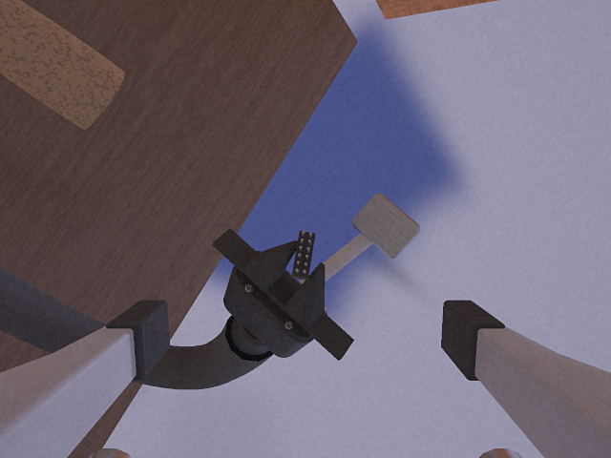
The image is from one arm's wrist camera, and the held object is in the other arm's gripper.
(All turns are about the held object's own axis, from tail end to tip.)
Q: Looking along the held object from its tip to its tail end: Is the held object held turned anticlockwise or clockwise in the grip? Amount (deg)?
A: Anticlockwise, 32°
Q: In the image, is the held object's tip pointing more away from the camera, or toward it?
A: Toward
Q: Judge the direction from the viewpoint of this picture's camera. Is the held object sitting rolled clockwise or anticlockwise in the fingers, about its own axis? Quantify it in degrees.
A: Anticlockwise, 32°
